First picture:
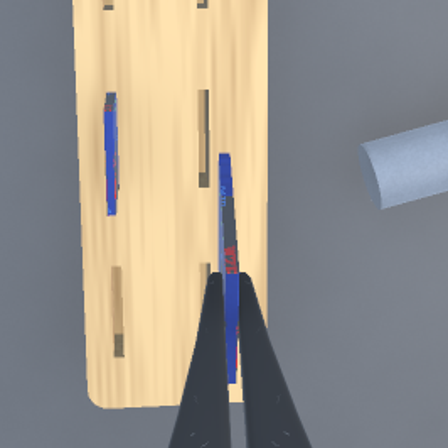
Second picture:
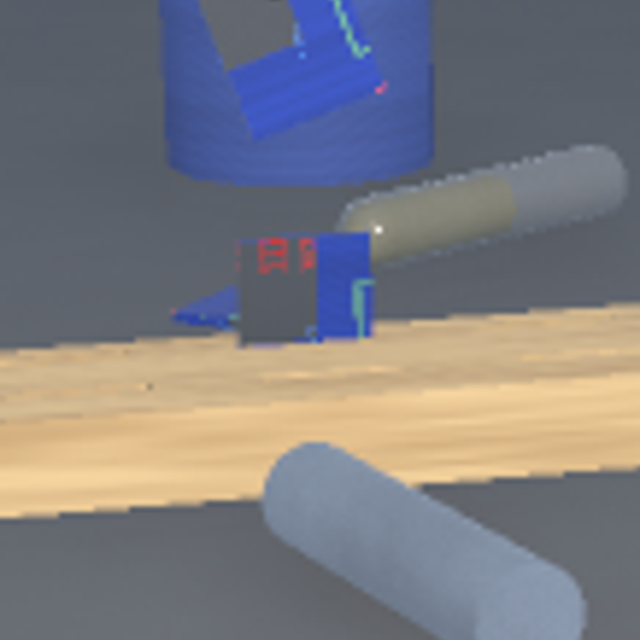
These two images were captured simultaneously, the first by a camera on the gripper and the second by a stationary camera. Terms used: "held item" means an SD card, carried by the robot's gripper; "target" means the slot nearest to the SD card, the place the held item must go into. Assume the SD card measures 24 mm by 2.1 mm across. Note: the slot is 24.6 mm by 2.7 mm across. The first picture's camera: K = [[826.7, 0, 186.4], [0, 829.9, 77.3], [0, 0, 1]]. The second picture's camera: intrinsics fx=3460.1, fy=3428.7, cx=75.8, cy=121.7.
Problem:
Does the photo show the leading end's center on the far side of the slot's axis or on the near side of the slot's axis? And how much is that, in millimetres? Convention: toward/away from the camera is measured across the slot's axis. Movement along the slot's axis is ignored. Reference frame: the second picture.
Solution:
0 mm
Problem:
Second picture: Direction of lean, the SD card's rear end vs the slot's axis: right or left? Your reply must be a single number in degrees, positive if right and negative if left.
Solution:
-19
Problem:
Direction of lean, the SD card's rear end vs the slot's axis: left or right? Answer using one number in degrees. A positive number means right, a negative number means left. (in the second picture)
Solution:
-19
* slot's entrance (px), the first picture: [203, 139]
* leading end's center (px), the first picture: [223, 204]
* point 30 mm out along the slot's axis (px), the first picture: [215, 174]
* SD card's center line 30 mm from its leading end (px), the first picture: [230, 321]
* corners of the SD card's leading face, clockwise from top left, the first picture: [218, 152], [230, 152], [228, 253], [217, 253]
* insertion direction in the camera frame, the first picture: [-0.06, -0.18, 0.98]
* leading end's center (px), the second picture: [319, 114]
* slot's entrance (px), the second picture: [332, 372]
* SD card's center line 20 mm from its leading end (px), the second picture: [277, 6]
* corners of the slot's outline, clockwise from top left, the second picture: [260, 376], [400, 365], [404, 369], [263, 380]
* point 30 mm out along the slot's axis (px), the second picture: [328, 203]
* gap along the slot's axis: 46 mm
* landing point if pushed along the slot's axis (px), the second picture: [325, 373]
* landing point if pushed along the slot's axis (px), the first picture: [203, 143]
